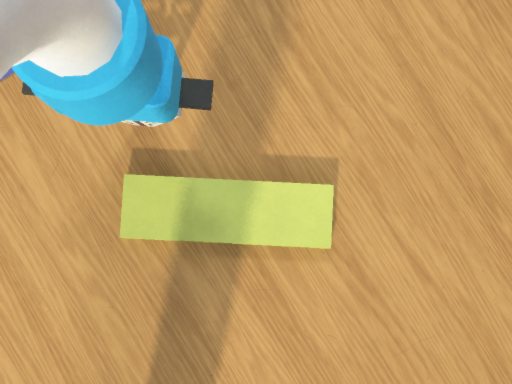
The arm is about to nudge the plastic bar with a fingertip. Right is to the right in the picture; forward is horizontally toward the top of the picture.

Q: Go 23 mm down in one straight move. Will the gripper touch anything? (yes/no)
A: yes
